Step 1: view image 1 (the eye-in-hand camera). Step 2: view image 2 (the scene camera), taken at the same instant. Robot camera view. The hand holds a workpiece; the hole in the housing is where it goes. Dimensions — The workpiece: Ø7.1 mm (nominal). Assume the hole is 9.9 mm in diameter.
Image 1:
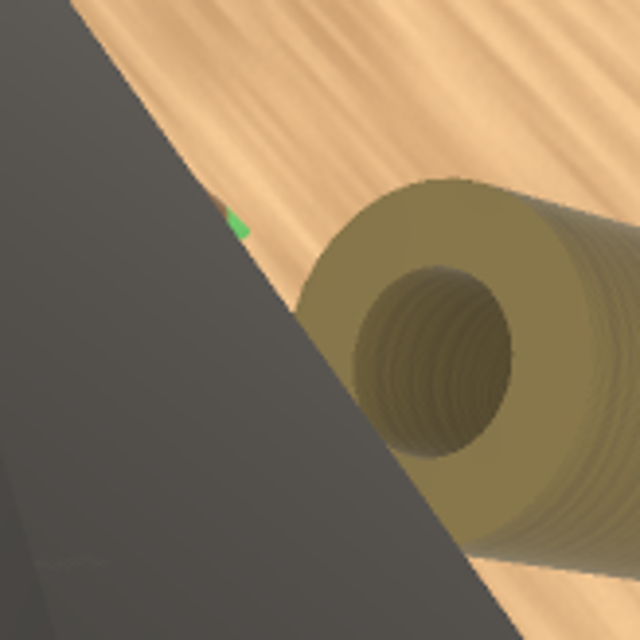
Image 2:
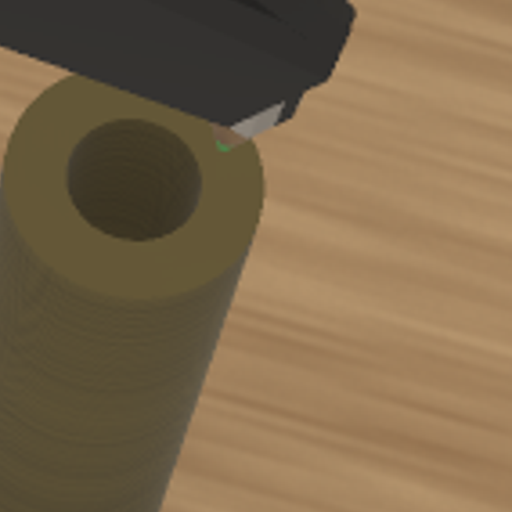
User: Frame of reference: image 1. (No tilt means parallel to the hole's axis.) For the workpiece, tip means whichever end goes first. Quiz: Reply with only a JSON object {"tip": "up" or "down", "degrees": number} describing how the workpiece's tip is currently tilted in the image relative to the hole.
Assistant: {"tip": "down", "degrees": 4}

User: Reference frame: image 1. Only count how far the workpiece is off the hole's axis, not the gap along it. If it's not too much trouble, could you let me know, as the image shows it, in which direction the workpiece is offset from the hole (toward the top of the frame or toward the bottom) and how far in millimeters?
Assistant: Toward the top of the frame, 4.2 mm

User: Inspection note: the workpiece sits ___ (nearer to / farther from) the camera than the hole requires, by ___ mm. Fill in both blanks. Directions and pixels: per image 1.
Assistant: Farther from, 3.7 mm

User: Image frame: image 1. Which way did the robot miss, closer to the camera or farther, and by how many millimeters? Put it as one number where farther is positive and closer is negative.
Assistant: +3.7 mm
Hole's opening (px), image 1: (430, 361)
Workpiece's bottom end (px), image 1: (243, 232)
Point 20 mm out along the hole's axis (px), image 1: (168, 305)
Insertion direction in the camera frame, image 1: [0.75, 0.18, 0.64]
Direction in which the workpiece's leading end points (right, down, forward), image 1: [0.73, 0.25, 0.63]
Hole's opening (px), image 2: (133, 179)
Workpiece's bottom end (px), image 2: (223, 146)
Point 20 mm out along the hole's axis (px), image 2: (170, 51)
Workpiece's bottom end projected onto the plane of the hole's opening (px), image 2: (199, 220)
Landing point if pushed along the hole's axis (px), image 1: (391, 268)
